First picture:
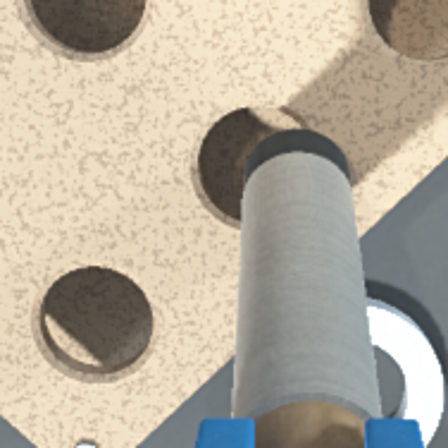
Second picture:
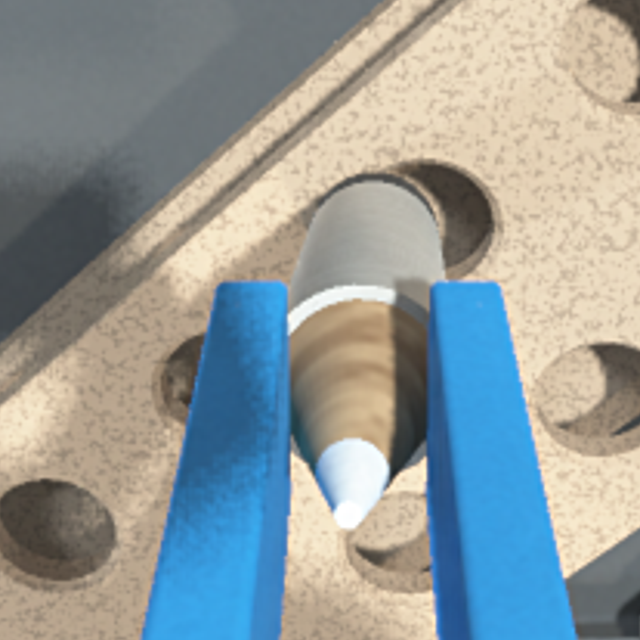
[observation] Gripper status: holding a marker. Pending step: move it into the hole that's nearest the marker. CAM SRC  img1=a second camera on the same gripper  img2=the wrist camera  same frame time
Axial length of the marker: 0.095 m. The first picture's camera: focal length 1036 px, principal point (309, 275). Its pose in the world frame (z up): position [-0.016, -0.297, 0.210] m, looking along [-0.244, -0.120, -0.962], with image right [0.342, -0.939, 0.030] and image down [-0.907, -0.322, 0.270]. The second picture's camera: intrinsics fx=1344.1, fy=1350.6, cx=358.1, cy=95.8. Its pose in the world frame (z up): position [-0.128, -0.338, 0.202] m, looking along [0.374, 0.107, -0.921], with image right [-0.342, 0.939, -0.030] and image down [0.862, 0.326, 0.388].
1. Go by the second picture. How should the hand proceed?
Swing the marker's tail end 17° further from the camera, pivoting on its leading end. Move the marker 7 mm to the right and 1 mm further from the camera. Then push it straight in.
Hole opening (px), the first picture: (256, 166)
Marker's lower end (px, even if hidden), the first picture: (296, 174)
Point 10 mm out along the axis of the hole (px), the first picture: (255, 177)
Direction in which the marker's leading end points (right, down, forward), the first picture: [-0.03, -0.55, 0.84]
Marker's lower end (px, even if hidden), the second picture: (374, 234)
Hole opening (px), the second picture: (423, 231)
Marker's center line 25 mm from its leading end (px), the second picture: (370, 275)
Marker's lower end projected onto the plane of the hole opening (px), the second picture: (374, 225)
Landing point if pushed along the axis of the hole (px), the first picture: (296, 171)
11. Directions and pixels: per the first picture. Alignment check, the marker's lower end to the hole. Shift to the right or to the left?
Left
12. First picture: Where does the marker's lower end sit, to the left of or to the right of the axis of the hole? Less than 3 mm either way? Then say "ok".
Right
